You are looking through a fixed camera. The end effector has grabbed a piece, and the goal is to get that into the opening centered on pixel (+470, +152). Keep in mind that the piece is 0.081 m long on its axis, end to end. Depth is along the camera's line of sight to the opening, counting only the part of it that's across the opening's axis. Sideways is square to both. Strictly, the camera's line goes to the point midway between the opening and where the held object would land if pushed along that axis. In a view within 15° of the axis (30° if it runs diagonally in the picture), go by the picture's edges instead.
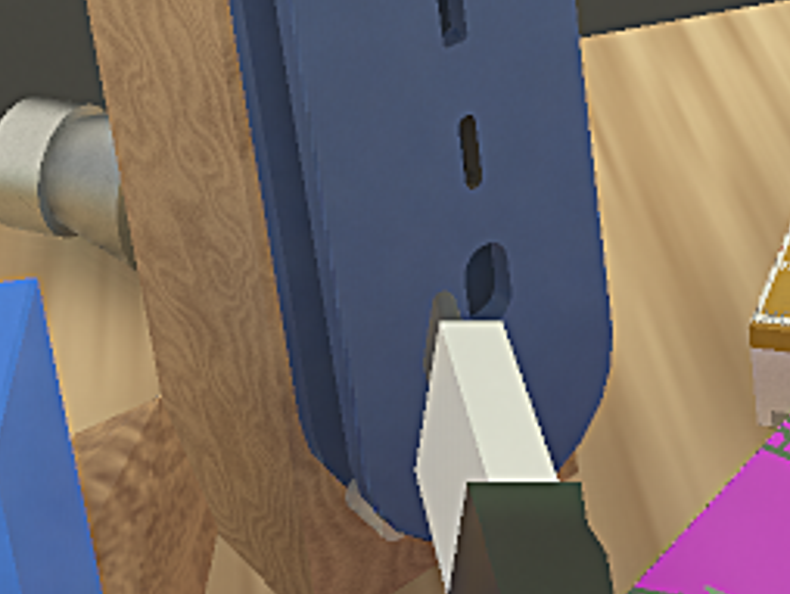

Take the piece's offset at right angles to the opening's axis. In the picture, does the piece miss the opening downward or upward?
It misses downward in the picture.
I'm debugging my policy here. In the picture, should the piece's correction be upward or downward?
Upward
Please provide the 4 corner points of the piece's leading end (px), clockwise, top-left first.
(434, 291), (454, 291), (442, 367), (422, 367)
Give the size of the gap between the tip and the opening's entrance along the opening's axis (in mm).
26.0 mm
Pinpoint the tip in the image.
(438, 329)
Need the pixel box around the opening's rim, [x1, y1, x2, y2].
[457, 112, 483, 192]
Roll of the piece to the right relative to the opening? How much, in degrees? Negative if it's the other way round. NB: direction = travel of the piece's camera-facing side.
16
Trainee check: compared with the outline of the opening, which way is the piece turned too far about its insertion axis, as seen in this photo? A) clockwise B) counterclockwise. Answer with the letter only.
A
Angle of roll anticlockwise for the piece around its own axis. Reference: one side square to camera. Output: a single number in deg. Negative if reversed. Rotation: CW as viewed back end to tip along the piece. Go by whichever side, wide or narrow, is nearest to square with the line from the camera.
-23
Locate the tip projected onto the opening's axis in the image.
(604, 234)
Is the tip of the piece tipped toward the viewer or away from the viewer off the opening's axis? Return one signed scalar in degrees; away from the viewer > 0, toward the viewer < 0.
17
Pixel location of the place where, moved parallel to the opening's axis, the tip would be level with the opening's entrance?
(310, 235)
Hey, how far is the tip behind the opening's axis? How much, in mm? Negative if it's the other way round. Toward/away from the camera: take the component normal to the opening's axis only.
-14.8
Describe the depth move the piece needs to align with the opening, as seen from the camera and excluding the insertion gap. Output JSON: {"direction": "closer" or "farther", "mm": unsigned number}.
{"direction": "farther", "mm": 14.8}
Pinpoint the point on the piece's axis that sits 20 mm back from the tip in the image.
(473, 445)
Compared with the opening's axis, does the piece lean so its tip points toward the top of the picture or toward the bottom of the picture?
up
